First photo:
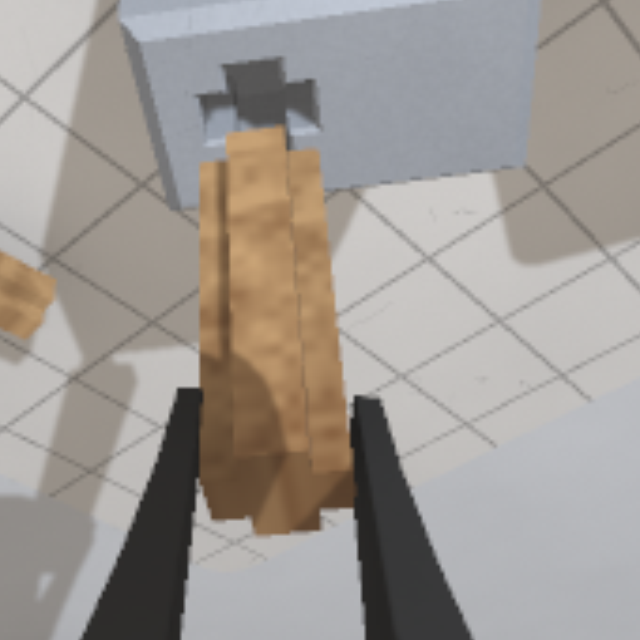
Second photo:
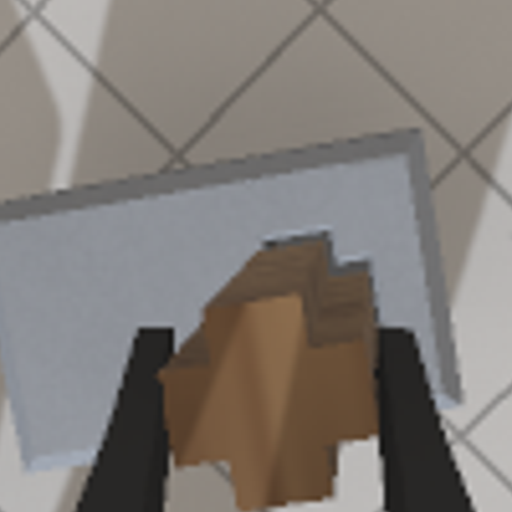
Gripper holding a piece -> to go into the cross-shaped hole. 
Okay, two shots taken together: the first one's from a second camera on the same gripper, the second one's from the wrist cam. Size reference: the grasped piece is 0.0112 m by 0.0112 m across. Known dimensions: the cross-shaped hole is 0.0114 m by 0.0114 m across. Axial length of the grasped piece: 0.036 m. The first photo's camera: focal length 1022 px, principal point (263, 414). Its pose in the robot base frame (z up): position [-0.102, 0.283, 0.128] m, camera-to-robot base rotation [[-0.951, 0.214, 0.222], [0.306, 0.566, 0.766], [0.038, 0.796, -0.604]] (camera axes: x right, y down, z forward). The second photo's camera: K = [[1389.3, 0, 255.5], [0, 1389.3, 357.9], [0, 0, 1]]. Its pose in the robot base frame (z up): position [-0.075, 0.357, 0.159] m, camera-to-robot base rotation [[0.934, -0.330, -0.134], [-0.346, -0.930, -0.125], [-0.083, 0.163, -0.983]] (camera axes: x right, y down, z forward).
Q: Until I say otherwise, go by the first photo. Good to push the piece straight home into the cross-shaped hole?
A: Yes. It's lined up and straight, so guide it straight in.
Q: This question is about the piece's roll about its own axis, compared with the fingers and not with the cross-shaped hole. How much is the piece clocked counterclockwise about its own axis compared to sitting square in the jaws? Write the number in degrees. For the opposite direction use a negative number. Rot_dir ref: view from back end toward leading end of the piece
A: +10
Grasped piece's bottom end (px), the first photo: (262, 177)
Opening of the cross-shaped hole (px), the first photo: (258, 114)
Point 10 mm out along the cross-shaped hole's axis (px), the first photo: (261, 178)
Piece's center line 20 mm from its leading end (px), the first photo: (271, 334)
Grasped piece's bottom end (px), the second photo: (302, 316)
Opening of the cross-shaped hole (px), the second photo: (308, 301)
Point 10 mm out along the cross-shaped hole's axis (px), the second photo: (302, 317)
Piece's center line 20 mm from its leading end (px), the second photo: (286, 356)
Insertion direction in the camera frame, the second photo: [0.08, -0.16, 0.98]
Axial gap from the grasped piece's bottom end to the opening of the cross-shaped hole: 10 mm
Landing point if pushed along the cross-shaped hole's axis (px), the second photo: (307, 301)
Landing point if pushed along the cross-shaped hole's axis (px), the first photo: (259, 114)
